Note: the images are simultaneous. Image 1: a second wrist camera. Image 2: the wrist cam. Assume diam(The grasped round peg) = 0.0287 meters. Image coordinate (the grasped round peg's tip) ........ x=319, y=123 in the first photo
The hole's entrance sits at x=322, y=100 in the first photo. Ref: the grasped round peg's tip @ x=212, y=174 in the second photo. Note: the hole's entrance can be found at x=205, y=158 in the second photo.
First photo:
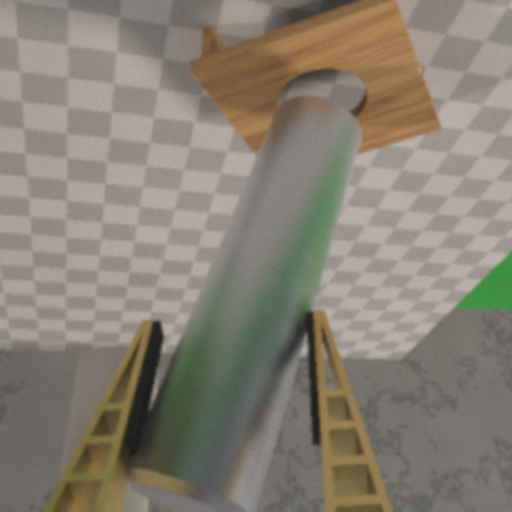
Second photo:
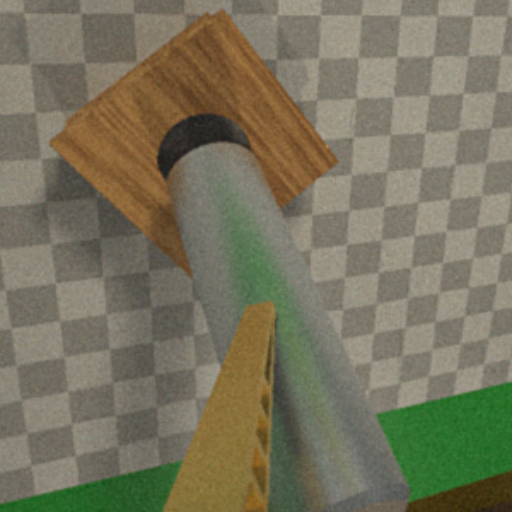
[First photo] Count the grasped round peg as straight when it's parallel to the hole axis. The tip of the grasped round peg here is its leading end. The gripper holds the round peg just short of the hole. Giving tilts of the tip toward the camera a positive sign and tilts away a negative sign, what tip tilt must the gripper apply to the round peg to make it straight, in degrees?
+3°

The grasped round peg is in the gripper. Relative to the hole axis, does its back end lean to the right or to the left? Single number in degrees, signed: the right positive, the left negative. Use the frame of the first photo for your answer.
-20

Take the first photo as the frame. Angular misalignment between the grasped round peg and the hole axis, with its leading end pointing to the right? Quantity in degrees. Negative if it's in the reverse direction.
20
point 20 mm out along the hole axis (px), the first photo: x=329, y=148
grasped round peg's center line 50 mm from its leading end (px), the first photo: x=271, y=259
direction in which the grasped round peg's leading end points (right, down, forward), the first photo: [0.27, -0.71, 0.65]
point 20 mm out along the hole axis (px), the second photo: x=216, y=181
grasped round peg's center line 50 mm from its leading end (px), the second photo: x=260, y=301
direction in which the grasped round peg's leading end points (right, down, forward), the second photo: [-0.40, -0.63, 0.67]
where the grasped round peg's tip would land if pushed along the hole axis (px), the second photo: x=207, y=163
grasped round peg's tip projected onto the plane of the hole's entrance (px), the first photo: x=316, y=101

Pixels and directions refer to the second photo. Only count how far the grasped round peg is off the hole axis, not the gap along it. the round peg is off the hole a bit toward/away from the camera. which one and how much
away, 2.0 mm

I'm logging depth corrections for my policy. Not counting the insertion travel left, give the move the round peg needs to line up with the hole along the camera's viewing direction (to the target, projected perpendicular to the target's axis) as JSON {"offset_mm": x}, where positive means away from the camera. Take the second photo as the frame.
{"offset_mm": -2.0}
